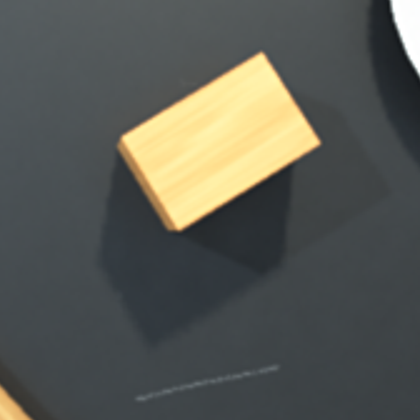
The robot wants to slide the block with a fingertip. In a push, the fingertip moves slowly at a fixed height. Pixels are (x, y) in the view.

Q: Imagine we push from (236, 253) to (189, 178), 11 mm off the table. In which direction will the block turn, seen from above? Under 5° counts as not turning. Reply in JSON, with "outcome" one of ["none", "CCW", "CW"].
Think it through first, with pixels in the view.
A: In the view, it goes mostly up.
The center of mass is at (213, 145).
The push's line passes left of the center of mass.
Pushing up, left of the center of mass, turns it clockwise.
Answer: {"outcome": "CW"}
